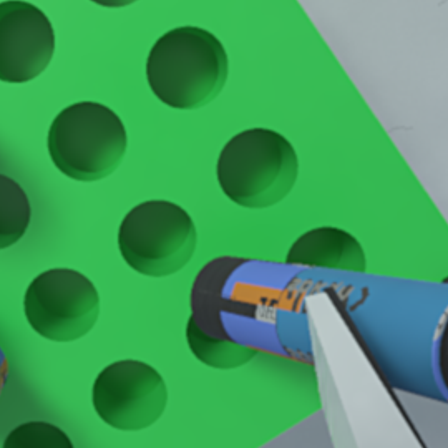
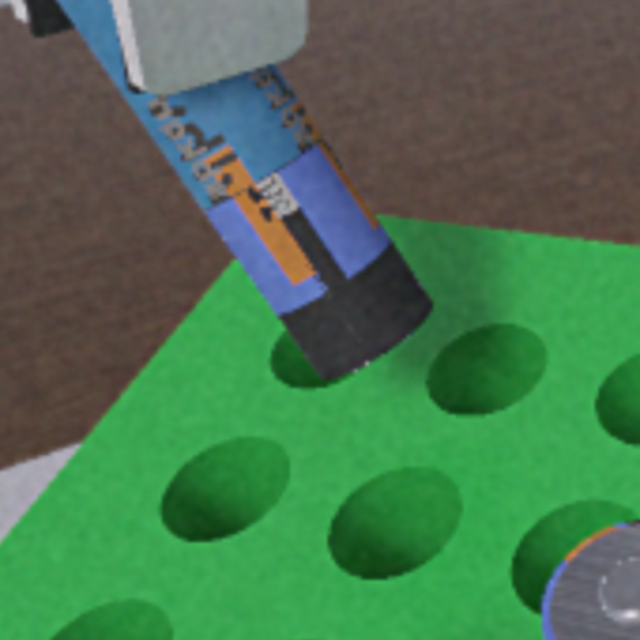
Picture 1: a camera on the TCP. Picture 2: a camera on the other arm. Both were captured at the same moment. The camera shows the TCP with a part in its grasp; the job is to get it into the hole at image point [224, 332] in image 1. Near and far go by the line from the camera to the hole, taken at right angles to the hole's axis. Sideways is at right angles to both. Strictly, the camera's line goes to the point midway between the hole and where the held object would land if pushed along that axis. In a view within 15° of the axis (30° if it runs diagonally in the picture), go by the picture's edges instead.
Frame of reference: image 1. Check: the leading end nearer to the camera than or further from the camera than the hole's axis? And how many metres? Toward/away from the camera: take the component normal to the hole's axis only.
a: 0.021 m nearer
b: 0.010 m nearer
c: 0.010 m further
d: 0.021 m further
b
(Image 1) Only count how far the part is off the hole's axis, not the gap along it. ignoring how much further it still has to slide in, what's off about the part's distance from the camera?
it's too close
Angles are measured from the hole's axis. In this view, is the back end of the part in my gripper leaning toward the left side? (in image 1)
No
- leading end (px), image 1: (223, 296)
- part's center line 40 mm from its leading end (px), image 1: (410, 335)
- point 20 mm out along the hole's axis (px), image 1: (238, 366)
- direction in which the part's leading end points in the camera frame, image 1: [-0.42, -0.07, 0.90]
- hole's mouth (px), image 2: (487, 368)
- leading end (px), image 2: (379, 342)
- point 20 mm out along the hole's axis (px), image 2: (440, 246)
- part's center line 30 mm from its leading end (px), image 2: (222, 111)
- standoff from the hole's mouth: 0.014 m
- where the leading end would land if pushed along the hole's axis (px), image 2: (415, 425)
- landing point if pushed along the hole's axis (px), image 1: (215, 278)
